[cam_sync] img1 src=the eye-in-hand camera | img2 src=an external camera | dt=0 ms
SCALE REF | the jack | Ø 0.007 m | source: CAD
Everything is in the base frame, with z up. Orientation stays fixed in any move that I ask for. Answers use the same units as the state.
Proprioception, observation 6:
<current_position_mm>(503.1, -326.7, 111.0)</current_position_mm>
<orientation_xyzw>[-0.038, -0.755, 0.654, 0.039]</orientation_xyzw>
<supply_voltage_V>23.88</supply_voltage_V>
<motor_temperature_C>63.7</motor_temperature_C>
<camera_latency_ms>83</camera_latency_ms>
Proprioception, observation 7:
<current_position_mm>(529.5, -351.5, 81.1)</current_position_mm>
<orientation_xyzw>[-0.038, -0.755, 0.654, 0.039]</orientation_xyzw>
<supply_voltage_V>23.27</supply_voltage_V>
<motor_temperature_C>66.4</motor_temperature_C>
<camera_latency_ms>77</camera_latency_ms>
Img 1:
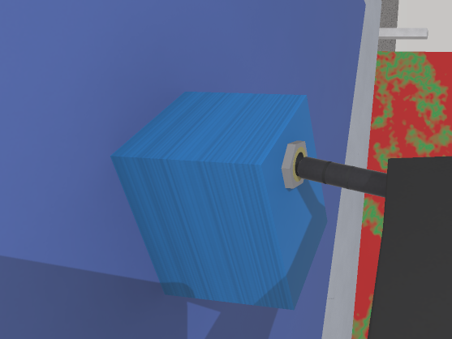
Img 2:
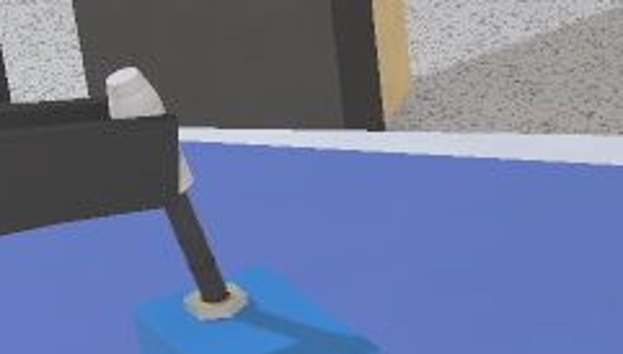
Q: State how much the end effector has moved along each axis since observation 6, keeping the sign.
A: (26.4, -24.8, -29.9)
